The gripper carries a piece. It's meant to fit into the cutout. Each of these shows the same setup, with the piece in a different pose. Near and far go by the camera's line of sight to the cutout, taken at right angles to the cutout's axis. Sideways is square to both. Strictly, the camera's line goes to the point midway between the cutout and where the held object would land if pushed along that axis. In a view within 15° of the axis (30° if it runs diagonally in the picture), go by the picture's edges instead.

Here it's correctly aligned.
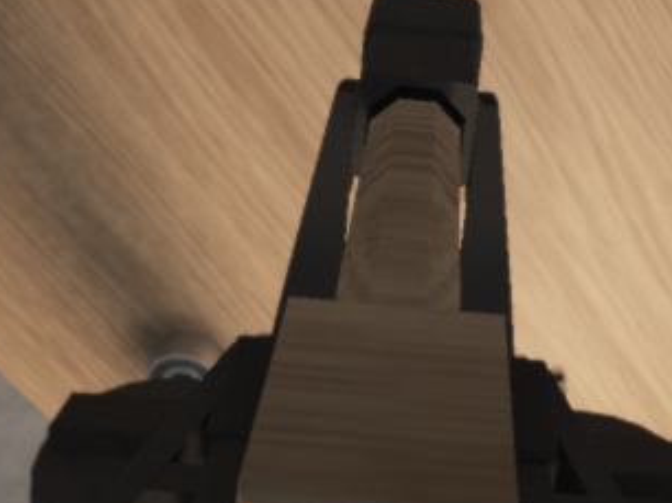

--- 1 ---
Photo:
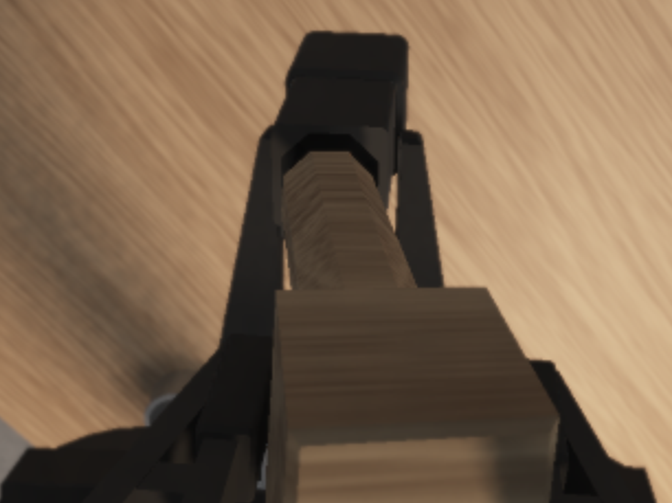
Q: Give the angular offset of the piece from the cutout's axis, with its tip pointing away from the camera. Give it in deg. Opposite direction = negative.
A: 11
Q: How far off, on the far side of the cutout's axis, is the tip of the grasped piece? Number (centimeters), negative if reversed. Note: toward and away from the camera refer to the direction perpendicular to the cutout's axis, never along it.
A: 0.06
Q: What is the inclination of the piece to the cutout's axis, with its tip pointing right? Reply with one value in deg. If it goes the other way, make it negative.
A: -10
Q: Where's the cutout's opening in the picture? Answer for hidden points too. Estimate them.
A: (329, 177)

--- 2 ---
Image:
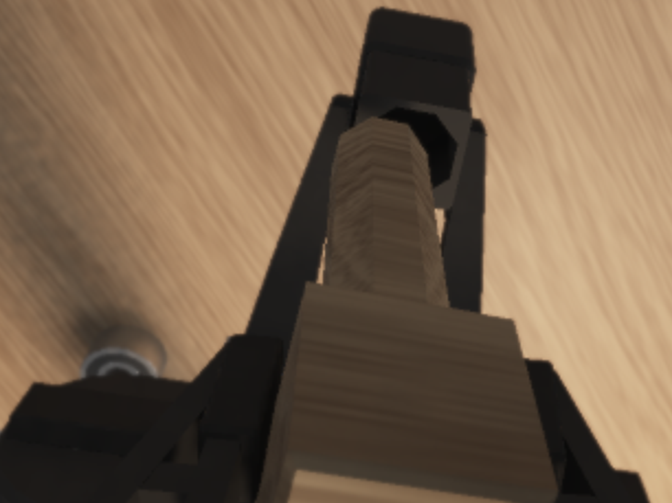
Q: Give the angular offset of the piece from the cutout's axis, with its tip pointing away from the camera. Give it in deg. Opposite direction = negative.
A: 3
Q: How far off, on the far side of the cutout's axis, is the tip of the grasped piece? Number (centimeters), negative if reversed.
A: -0.15
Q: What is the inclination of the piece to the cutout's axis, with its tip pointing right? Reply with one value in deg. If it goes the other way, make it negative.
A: -4
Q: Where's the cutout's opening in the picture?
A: (407, 153)

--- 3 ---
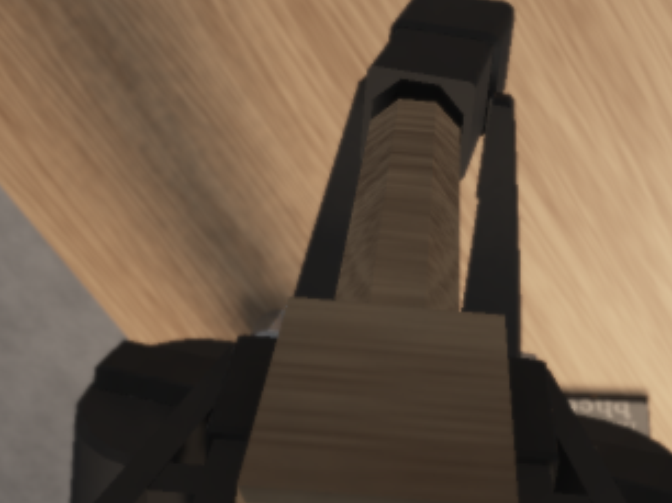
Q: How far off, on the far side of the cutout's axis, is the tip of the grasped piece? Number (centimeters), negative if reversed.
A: -0.34
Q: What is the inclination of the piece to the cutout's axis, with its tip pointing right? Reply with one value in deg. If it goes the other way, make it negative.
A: -10
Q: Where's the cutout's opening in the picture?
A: (416, 124)

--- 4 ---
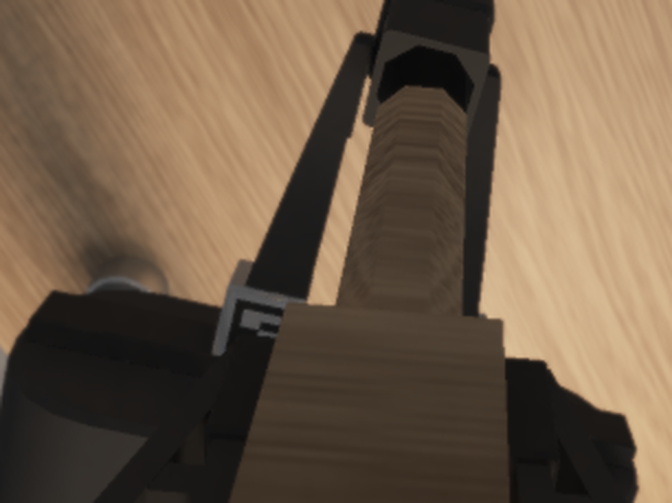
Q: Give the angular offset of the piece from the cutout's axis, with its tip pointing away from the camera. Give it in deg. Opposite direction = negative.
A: -1
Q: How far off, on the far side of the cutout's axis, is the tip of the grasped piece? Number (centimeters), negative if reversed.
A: -0.09
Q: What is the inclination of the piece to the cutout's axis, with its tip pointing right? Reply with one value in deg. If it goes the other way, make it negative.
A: 0
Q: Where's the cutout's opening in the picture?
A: (425, 90)

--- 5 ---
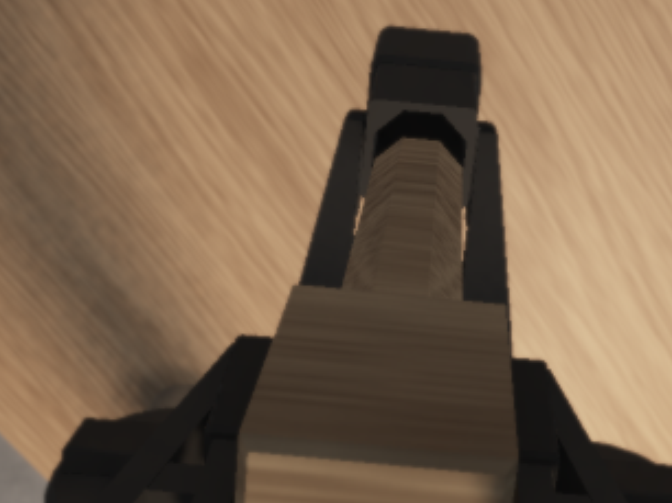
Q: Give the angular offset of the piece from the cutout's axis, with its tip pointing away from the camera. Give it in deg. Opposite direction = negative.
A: 3
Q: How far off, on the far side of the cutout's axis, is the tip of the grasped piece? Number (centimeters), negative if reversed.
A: -0.04
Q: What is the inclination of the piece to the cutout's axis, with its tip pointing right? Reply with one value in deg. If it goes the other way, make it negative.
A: 1
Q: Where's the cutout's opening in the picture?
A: (418, 155)

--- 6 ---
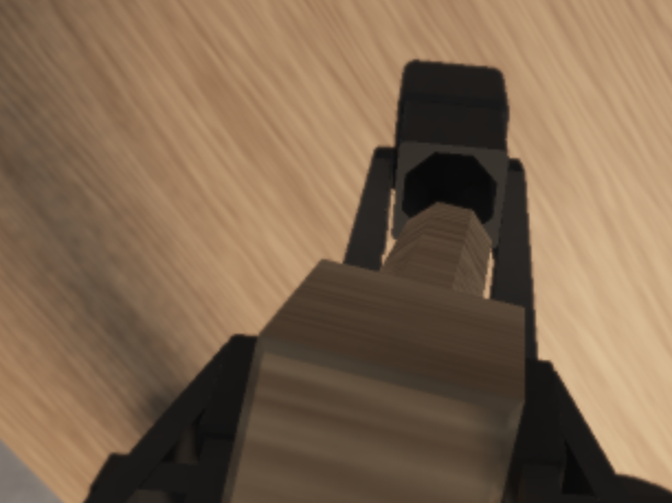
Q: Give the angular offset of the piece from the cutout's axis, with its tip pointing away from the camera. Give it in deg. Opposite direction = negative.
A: 15
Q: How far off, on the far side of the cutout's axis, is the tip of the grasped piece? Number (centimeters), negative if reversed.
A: 0.44
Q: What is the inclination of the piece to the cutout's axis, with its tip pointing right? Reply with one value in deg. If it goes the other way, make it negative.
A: 4
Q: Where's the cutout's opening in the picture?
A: (449, 196)

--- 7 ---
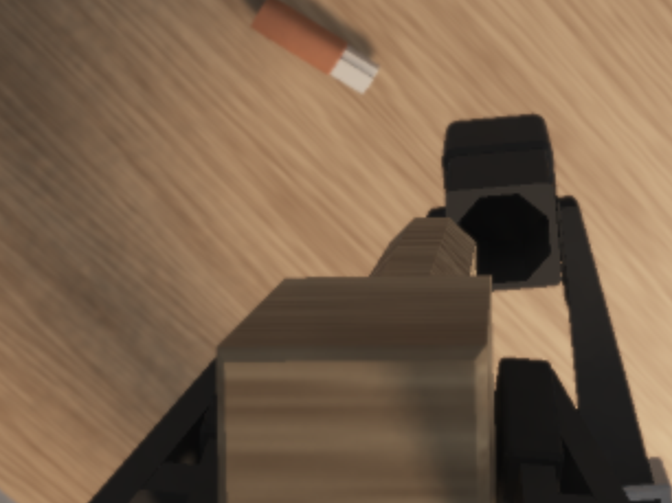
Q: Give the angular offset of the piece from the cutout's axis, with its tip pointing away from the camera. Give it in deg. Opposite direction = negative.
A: 11
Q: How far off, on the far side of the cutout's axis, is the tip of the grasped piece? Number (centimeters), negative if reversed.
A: 0.06
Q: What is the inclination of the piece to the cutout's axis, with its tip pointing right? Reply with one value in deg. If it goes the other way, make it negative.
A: 2
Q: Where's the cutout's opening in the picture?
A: (503, 239)
